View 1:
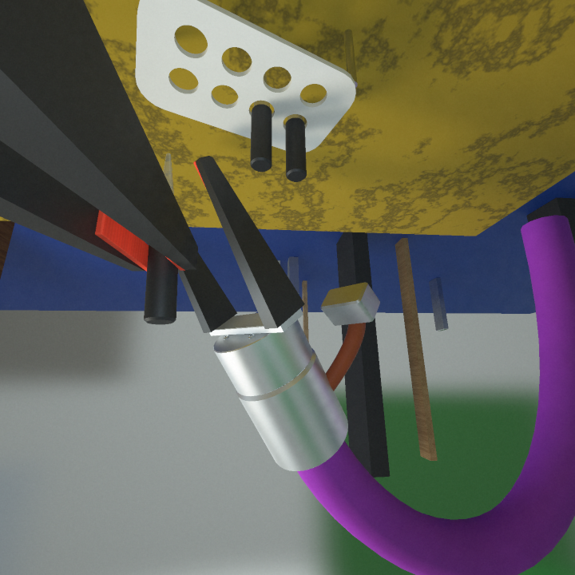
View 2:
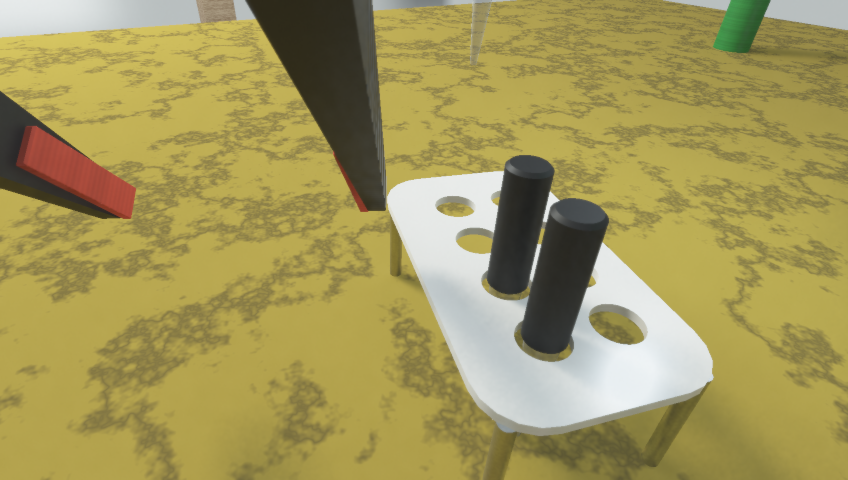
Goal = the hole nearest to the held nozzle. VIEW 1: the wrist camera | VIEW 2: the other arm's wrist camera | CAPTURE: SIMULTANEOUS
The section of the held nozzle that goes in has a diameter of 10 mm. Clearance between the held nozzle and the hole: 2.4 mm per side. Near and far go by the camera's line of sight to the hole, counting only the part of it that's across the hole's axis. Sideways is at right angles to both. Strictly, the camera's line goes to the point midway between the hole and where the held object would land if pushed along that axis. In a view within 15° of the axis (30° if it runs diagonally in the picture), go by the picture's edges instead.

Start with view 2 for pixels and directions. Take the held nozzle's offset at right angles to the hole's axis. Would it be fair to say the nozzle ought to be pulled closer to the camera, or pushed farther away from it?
pulled

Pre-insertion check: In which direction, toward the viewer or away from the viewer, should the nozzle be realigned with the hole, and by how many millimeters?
Toward the viewer, 4.1 mm

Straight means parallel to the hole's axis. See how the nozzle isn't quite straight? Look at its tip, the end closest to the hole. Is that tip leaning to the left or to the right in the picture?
Left

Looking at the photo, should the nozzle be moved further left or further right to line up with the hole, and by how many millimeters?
Further left, 1.0 mm

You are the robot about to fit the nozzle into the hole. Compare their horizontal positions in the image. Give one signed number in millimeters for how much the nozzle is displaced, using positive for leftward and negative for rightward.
-1.0 mm
